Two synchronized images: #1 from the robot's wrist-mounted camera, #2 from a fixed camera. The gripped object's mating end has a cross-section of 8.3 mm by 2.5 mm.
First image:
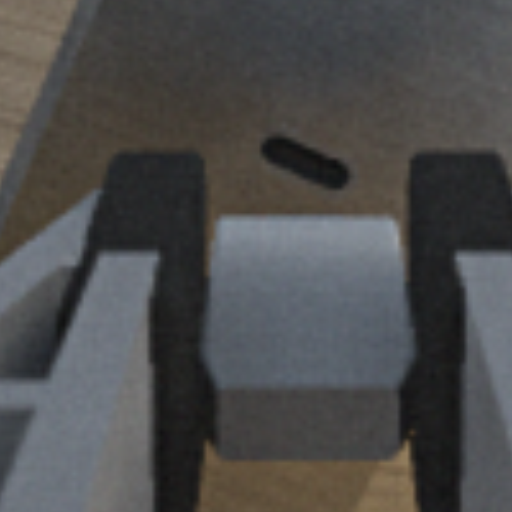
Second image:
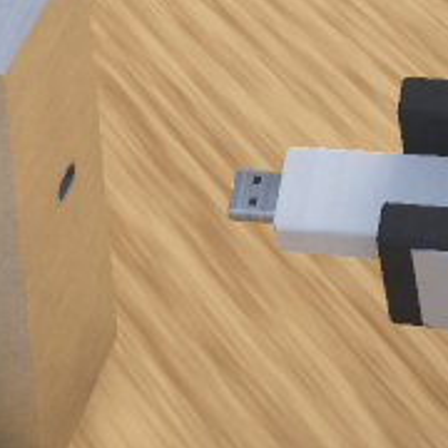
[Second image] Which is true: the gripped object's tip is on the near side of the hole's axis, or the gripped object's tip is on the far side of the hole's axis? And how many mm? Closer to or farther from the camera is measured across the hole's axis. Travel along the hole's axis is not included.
0.0 mm
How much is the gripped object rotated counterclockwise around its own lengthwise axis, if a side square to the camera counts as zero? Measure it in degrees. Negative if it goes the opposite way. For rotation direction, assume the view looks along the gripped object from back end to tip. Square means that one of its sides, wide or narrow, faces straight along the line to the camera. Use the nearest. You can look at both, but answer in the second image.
-34
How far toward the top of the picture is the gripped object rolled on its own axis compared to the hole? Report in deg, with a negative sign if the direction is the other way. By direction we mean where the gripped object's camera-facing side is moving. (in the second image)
-25
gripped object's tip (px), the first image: (306, 230)
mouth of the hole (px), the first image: (305, 162)
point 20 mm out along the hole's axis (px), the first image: (306, 217)
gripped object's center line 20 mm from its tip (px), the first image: (306, 301)
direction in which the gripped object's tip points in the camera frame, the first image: [0.00, -0.29, 0.96]
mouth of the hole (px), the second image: (66, 182)
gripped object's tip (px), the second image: (232, 194)
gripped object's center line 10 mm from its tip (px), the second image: (304, 199)
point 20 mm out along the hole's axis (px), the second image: (204, 192)
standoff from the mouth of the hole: 24.0 mm
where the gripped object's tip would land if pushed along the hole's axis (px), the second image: (66, 182)
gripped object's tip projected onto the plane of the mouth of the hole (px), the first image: (305, 162)
